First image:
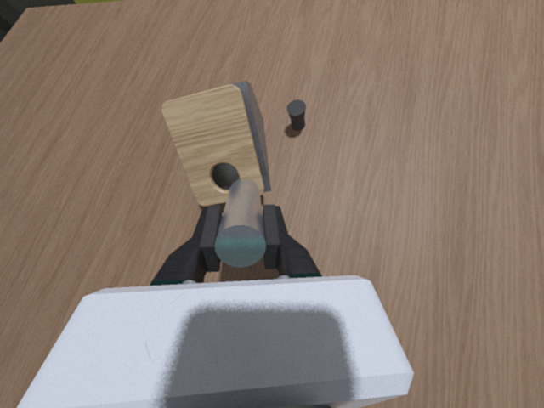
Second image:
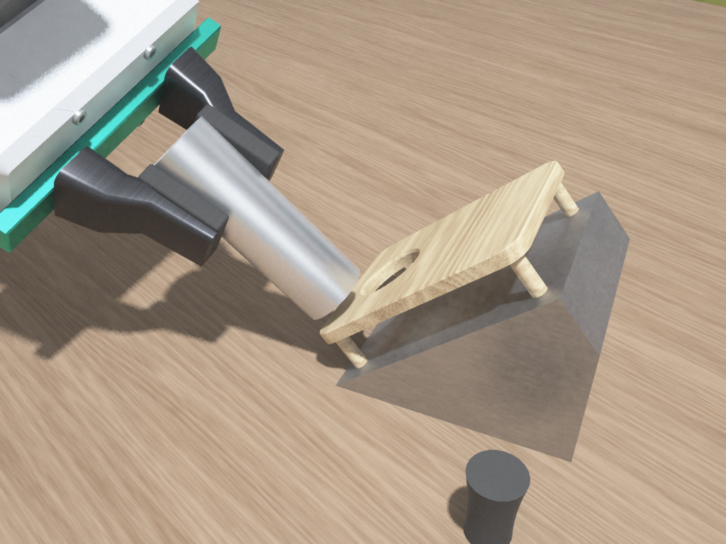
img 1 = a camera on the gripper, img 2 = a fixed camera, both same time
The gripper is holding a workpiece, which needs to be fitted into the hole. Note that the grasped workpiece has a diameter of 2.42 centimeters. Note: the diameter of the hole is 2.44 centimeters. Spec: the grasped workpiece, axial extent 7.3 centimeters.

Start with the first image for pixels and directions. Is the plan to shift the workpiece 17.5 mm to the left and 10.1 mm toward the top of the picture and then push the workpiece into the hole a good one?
No. Swing the workpiece's rear end 10° to the left, pivoting on its tip. Then make that move, and push it straight in.
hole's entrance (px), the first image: (224, 178)
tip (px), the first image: (244, 193)
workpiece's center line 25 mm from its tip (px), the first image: (243, 205)
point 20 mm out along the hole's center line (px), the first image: (216, 186)
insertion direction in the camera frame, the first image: [0.08, -0.41, 0.91]
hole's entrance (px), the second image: (389, 271)
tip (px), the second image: (334, 293)
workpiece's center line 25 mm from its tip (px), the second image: (283, 245)
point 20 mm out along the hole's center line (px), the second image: (356, 227)
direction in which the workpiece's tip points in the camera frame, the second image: [0.68, 0.66, 0.32]
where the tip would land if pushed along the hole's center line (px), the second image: (346, 307)
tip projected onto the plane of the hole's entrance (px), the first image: (246, 190)
